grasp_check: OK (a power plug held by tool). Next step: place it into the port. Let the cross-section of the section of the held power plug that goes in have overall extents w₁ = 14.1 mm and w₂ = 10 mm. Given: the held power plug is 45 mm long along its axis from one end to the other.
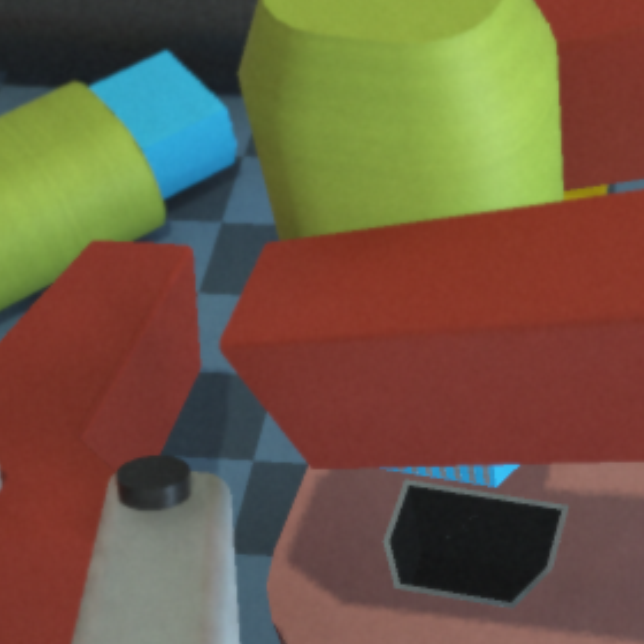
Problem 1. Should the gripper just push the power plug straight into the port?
Yes. It's lined up and straight, so guide it straight in.
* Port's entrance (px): x=470, y=544
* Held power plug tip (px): x=453, y=431
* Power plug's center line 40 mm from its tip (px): x=395, y=40
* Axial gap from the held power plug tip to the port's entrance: 16.6 mm
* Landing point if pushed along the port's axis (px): x=469, y=542
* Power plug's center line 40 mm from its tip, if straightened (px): x=395, y=40
